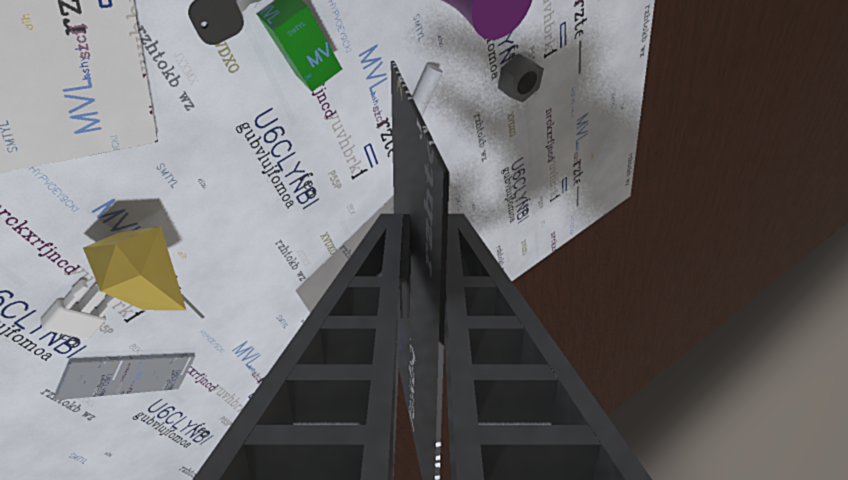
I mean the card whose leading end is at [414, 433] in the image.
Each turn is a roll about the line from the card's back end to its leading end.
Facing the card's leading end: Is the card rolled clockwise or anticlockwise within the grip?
clockwise

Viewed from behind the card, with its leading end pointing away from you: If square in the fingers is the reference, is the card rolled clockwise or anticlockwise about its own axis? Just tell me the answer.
anticlockwise

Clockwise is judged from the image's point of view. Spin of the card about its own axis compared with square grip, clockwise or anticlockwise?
anticlockwise

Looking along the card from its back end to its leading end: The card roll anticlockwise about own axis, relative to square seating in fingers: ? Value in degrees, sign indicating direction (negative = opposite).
10
